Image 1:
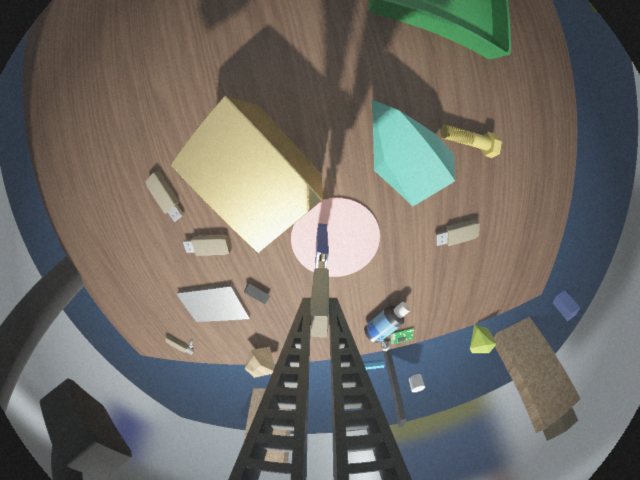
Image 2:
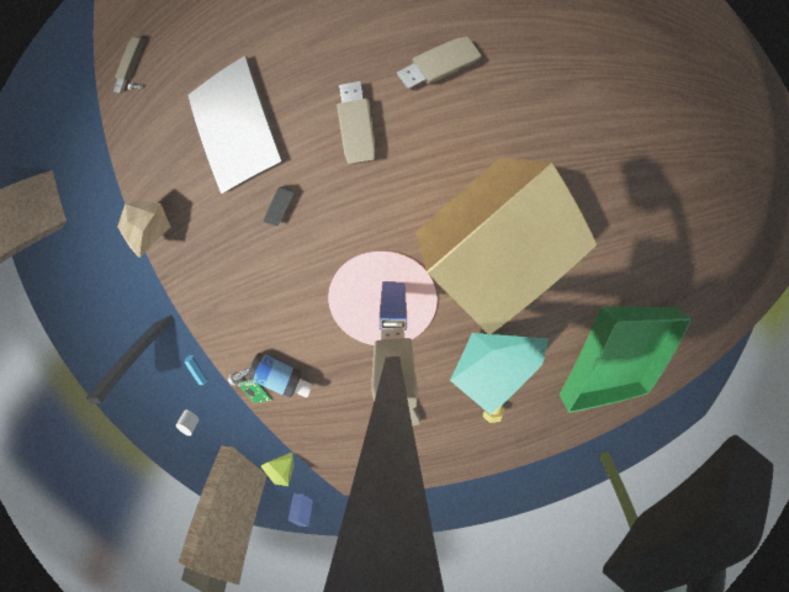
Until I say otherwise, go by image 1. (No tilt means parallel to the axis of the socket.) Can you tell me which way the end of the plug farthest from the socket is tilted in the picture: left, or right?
Left
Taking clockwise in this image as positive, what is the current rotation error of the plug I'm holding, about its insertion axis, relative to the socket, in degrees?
-6°
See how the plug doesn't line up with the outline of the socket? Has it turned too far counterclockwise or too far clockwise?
counterclockwise
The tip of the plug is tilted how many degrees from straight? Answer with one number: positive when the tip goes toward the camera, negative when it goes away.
-2°
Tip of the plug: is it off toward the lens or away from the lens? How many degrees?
Away from the lens, 2°
